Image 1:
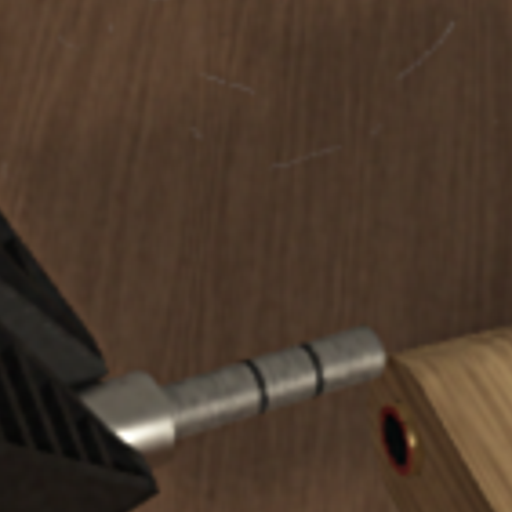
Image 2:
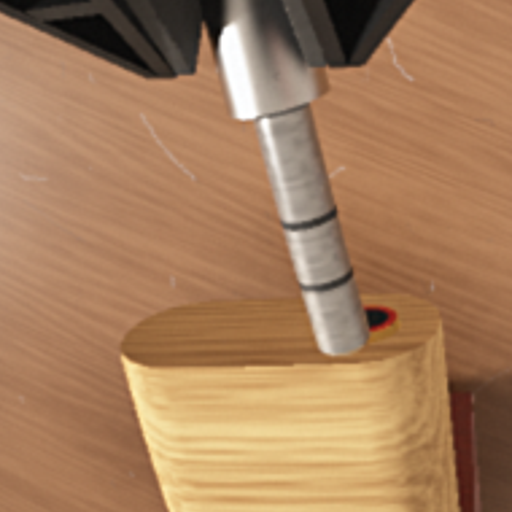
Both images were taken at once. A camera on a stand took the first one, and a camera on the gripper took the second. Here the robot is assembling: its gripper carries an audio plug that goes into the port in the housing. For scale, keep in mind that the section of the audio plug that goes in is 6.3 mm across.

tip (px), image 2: [346, 346]
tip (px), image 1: [375, 349]
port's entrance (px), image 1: [395, 440]
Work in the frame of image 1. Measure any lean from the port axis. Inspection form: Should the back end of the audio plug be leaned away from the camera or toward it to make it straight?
The back end should be leaned 7° away from the camera.
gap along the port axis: 5.2 mm
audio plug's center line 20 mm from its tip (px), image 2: [302, 189]
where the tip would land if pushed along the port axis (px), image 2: [352, 383]
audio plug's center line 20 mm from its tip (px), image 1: [227, 394]
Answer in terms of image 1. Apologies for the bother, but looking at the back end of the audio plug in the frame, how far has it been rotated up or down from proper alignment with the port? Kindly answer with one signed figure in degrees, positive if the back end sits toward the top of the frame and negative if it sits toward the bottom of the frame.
-3°
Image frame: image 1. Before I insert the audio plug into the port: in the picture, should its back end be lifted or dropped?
Lifted
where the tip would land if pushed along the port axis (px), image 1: [415, 340]
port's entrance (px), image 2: [366, 318]
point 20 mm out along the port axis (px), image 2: [349, 184]
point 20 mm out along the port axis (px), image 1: [244, 477]
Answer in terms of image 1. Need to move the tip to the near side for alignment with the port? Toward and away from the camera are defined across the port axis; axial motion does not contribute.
no
